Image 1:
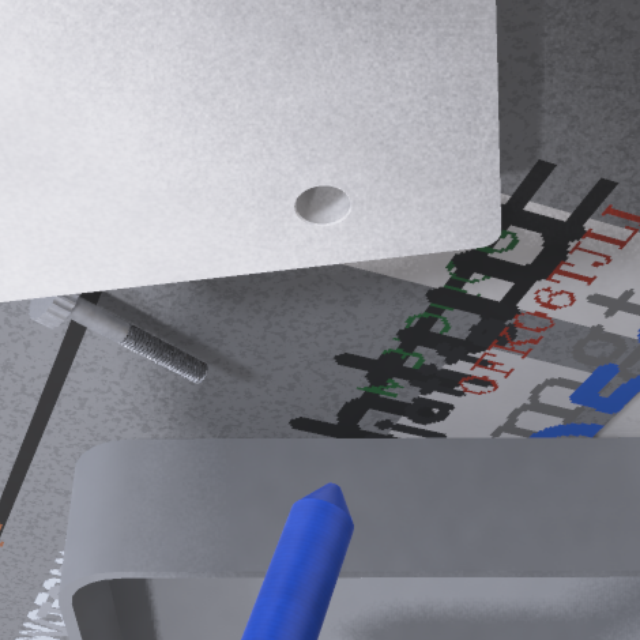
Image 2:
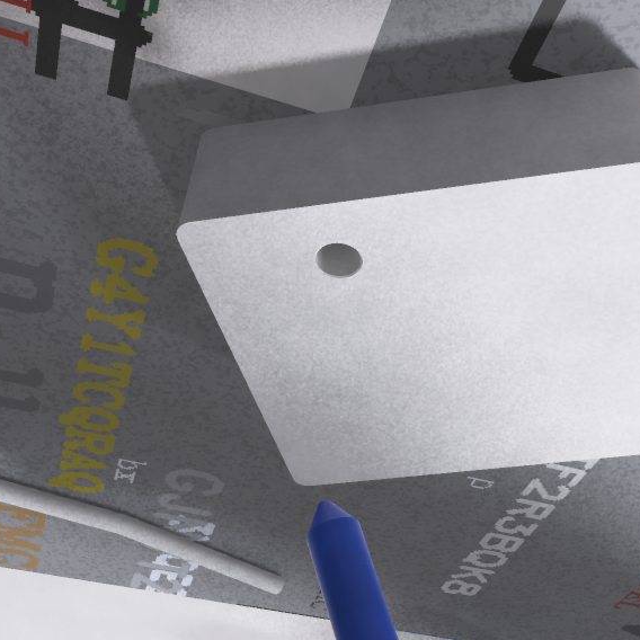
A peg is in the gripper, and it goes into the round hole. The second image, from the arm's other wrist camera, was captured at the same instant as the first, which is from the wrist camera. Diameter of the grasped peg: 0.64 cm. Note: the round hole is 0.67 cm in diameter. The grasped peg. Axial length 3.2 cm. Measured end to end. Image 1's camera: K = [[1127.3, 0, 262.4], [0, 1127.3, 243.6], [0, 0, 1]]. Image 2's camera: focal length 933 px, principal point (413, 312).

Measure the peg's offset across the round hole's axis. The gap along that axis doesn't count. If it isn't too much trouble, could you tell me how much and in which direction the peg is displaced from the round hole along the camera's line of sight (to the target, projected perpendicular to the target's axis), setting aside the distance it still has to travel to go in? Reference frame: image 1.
1 mm toward the camera
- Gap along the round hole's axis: 41 mm
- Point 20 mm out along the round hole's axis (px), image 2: (330, 365)
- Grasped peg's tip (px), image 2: (324, 503)
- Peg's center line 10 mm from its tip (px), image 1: (303, 572)
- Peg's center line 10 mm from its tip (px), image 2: (348, 580)
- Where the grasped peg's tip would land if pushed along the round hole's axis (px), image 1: (319, 201)
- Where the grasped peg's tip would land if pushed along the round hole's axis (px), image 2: (341, 265)
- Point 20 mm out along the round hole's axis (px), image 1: (329, 332)
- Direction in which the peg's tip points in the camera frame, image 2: [-0.33, -0.74, 0.59]
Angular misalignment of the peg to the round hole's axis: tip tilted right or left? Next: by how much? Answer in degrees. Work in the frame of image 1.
18.7° right
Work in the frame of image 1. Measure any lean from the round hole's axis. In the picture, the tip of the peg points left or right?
right
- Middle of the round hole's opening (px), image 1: (323, 206)
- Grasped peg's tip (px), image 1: (333, 488)
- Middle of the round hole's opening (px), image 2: (338, 260)
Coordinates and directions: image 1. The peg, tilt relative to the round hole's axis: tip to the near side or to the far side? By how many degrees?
5.5° to the far side
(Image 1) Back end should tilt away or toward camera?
away
